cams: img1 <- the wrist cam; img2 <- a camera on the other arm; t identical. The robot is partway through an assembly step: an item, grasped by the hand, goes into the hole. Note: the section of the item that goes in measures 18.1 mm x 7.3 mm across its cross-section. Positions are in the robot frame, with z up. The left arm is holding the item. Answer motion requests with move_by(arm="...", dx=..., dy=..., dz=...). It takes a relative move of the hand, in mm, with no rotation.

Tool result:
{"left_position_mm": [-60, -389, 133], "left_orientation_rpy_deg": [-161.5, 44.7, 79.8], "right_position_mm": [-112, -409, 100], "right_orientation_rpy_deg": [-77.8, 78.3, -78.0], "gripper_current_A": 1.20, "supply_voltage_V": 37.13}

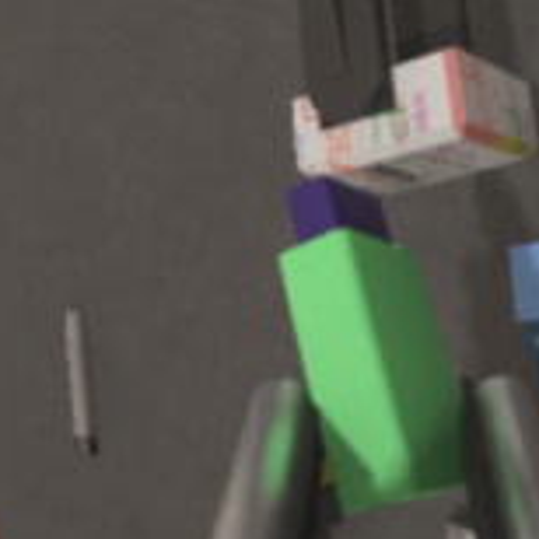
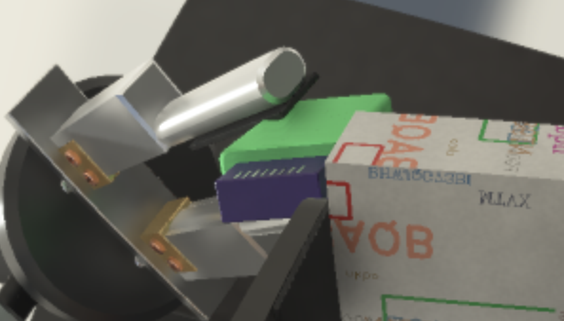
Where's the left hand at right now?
[-60, -389, 133]

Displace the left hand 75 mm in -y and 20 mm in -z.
move_by(arm="left", dx=0, dy=-75, dz=-20)
